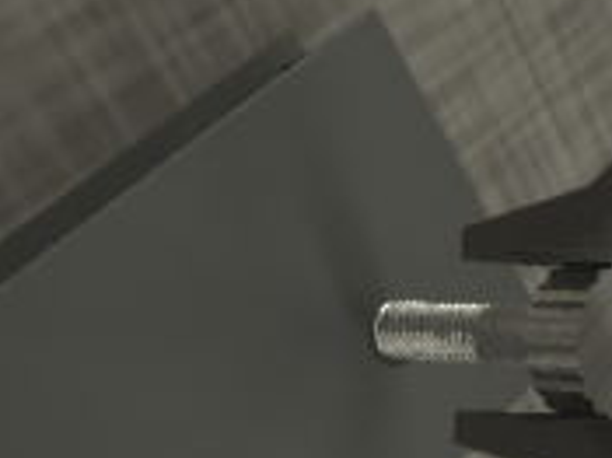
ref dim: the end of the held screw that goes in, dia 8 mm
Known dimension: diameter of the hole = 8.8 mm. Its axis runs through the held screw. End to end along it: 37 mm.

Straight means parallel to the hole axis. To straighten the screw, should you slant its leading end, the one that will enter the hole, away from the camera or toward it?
away
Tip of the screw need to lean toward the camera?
No
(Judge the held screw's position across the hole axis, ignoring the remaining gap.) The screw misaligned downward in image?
No
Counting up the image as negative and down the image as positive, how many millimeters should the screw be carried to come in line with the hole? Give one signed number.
+0.9 mm
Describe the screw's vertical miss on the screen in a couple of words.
Too far up
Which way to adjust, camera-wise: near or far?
Far.
